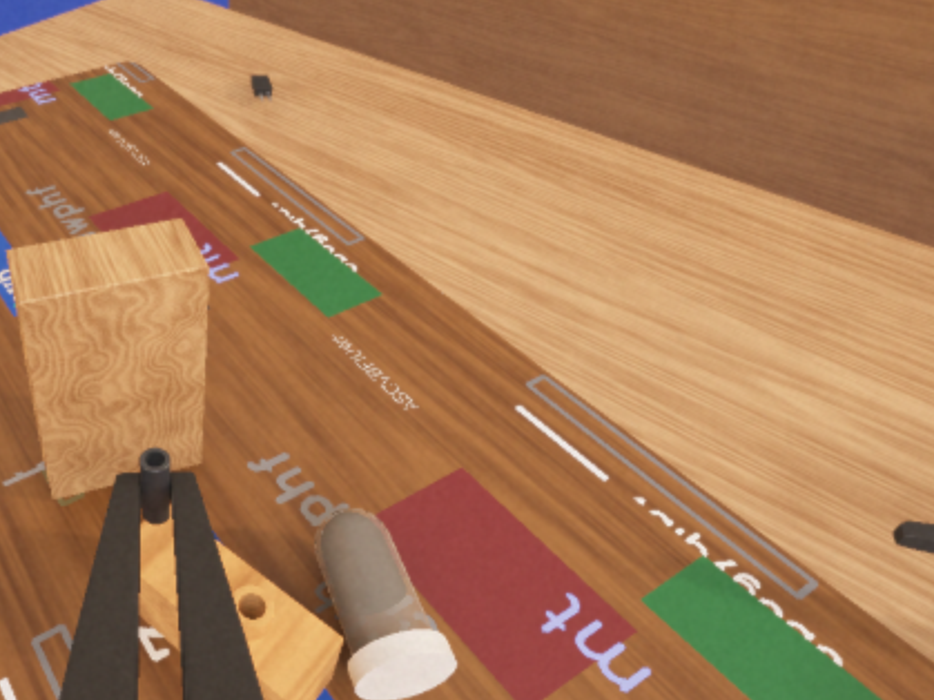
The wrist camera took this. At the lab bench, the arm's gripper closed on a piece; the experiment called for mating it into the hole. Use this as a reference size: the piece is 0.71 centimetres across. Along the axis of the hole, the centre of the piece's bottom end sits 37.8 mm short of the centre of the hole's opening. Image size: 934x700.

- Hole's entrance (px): (251, 606)
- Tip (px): (156, 512)
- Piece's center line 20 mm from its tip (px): (155, 461)
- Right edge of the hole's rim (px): (266, 607)
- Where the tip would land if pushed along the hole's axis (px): (158, 591)
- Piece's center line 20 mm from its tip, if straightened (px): (155, 461)

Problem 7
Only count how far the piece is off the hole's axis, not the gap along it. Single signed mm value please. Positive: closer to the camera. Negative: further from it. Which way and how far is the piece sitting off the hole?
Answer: -1.7

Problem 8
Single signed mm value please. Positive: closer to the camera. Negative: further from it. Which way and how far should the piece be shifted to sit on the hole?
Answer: 1.7

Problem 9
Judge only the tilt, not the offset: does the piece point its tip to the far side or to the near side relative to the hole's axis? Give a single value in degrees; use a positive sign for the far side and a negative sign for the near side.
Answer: 0
